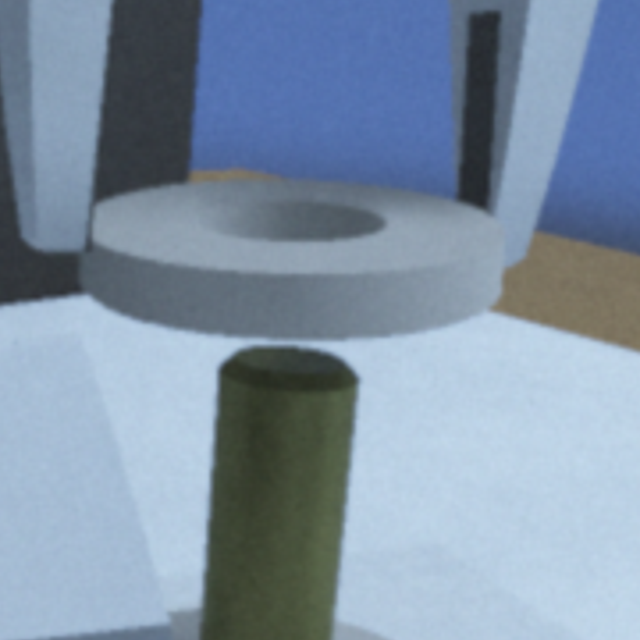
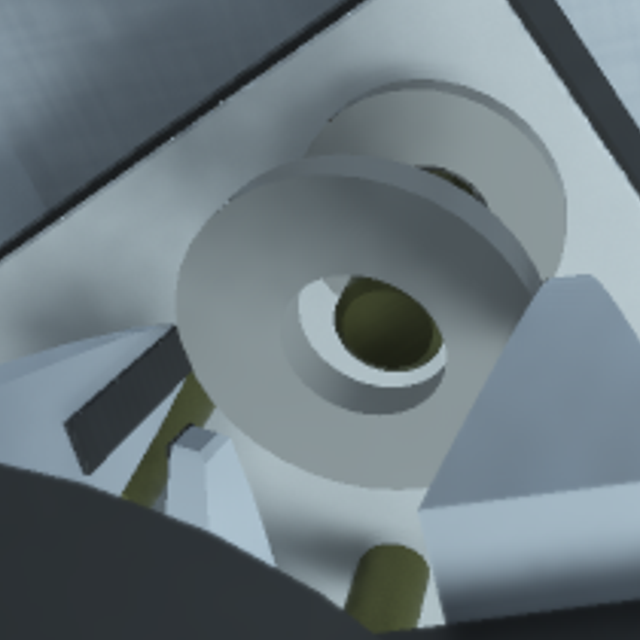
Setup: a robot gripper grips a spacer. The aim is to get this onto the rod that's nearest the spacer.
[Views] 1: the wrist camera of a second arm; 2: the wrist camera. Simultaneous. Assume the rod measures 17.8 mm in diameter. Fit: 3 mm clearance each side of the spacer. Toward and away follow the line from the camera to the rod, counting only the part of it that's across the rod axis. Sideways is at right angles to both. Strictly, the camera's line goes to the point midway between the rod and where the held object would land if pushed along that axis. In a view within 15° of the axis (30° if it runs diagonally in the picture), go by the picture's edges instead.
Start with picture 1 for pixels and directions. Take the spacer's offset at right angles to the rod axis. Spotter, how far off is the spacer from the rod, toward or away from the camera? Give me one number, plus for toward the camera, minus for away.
-6 mm
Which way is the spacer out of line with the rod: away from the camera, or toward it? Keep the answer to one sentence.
It is out of line away from the camera.
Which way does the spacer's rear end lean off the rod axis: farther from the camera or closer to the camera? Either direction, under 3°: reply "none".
closer
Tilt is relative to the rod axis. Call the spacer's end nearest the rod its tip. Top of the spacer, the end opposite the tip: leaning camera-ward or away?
Camera-ward
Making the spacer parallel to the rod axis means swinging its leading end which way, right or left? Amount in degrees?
left, 3.4°
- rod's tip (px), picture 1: [290, 358]
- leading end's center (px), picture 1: [290, 279]
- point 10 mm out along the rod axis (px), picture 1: [297, 279]
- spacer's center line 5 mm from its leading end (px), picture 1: [291, 241]
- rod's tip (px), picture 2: [387, 330]
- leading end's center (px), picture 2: [378, 321]
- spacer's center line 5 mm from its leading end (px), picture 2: [369, 338]
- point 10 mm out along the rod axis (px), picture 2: [375, 360]
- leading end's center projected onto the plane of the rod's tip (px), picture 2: [389, 296]
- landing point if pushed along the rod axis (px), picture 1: [284, 346]
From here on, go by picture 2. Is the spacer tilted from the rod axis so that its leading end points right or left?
right
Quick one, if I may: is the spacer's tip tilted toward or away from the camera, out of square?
Toward
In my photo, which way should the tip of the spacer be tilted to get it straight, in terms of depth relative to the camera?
Away from the camera
